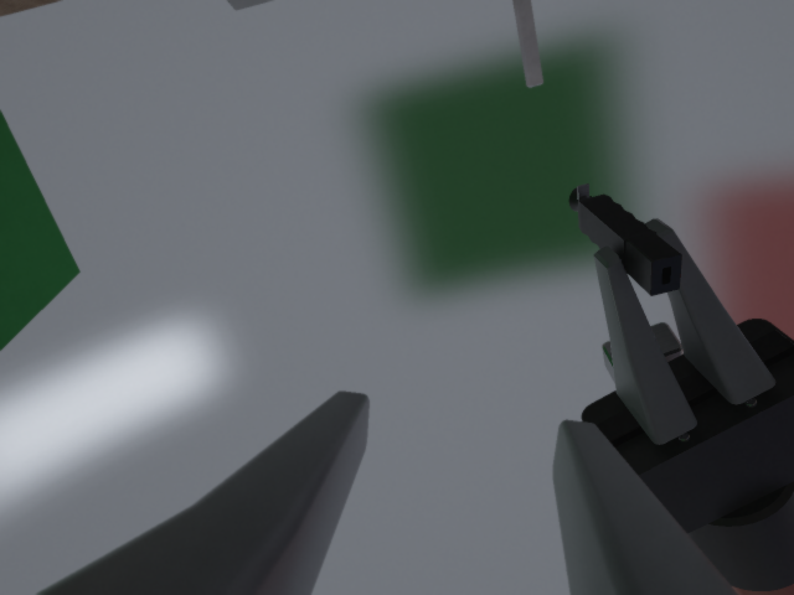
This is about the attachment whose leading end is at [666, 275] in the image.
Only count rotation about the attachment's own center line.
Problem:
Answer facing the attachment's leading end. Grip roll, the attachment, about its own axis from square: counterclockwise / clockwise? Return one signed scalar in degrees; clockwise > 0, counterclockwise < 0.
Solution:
20
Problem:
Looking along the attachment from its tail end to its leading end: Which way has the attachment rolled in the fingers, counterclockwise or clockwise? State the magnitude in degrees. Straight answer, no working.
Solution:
20° counterclockwise
